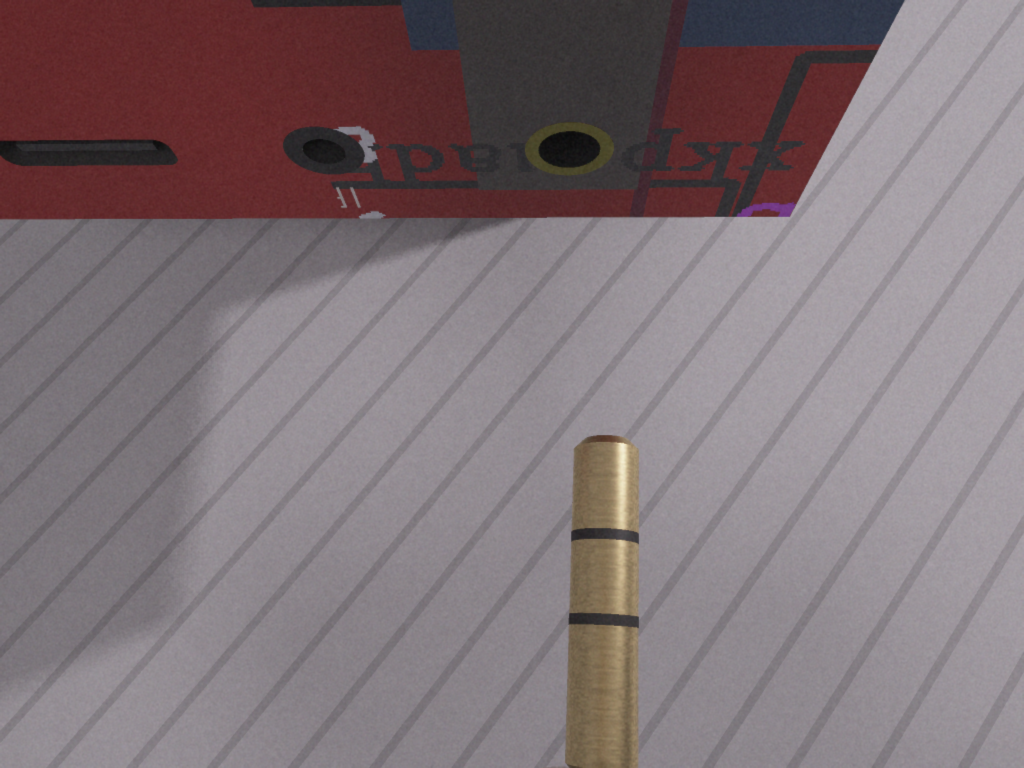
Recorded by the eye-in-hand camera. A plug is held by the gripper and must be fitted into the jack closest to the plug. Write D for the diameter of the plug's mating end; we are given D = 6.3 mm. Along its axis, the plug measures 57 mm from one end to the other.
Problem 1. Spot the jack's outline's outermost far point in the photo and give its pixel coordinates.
(570,167)
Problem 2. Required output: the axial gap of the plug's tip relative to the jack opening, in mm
34.1 mm
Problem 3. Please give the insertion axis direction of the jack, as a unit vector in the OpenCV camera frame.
[0.02, -0.94, 0.33]
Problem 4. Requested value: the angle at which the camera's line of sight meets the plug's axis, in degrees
75°
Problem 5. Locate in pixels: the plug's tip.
(606,440)
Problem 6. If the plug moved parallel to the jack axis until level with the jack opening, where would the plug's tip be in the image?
(601,145)
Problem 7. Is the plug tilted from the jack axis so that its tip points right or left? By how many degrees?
Right, 2°
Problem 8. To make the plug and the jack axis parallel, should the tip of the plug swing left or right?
Left
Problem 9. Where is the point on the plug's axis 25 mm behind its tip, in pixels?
(602,714)
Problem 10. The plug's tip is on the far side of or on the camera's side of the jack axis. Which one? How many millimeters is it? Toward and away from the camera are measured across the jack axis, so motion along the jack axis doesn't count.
Camera's side, 0.6 mm
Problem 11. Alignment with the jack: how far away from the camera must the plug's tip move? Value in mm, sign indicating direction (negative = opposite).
+0.6
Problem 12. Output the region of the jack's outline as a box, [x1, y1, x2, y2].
[538, 130, 600, 167]
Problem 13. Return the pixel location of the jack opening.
(569,149)
